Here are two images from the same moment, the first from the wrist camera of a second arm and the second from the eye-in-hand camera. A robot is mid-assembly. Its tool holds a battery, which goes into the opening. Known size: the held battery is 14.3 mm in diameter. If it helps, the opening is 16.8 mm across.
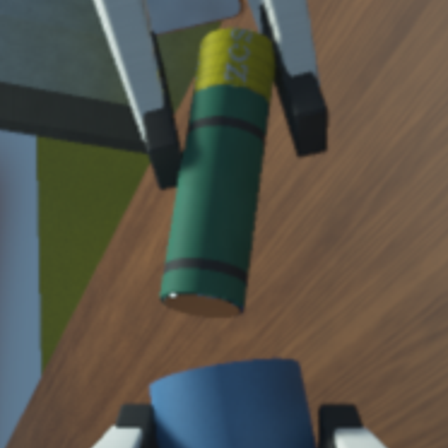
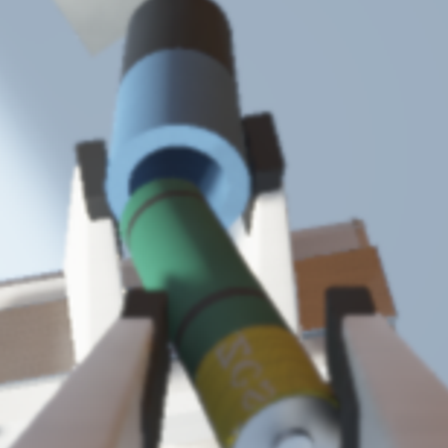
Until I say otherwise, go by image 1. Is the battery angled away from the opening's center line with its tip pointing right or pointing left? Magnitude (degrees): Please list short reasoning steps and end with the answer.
Tip at [201, 307]
50 mm back along its center line: [238, 49]
If it were straight, that would be at [157, 49]
The difference has a component of 79.9 px right
At about 5.42 px/mm, that's 79.9 / 5.42 = 14.7 mm
Its back end leans asin(14.7 / 50) = 17° that way, so its tip points left
=> left, 17°

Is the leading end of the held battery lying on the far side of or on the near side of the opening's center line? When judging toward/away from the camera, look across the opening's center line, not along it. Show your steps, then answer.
Image 1: tip at [201, 307], opening at [224, 376]
Image 2: tip at [164, 218], opening at [177, 188]
Let g be the gap along the axis, d the offset away from image 1's camera, and s the offset to the right in image 1
s ≈ -1.7 mm
In image 1 it looks 11.9 mm out along the axis: 0.99 g - 0.15 d = 11.9
In image 2 it looks 4.6 mm out along the axis: 0.54 g - 0.84 d - 0.09 s = 4.6
Solving: g = 12.4 mm, d = 2.7 mm
=> far side
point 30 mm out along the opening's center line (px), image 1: [194, 202]
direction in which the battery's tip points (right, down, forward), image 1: [-0.16, 0.94, -0.29]
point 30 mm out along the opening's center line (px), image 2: [176, 304]
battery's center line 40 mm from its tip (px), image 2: [256, 384]
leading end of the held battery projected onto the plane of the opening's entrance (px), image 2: [165, 175]
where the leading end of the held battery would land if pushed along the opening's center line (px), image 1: [214, 380]
